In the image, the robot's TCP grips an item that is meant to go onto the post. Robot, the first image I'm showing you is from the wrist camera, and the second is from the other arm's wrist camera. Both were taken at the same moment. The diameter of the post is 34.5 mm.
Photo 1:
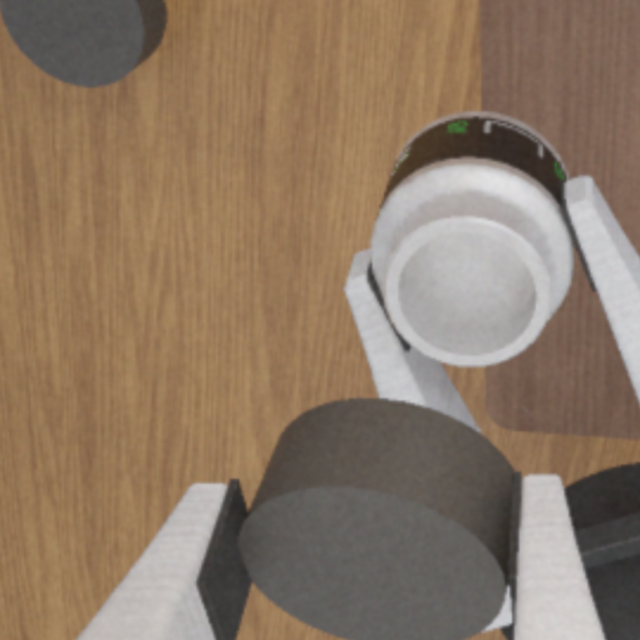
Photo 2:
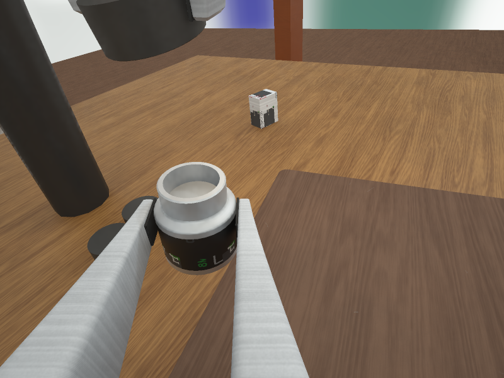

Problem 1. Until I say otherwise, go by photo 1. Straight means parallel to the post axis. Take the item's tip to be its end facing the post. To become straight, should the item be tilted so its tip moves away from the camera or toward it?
It should be tilted so its tip moves away from the camera.
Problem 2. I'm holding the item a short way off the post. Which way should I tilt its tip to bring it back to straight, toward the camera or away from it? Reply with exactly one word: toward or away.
away
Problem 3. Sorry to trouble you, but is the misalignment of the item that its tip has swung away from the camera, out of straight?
No
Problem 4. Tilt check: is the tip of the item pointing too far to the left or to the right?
right
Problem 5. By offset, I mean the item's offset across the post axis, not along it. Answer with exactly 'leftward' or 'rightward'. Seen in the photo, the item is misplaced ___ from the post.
leftward
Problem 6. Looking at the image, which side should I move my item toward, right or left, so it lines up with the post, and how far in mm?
Right, 6 mm
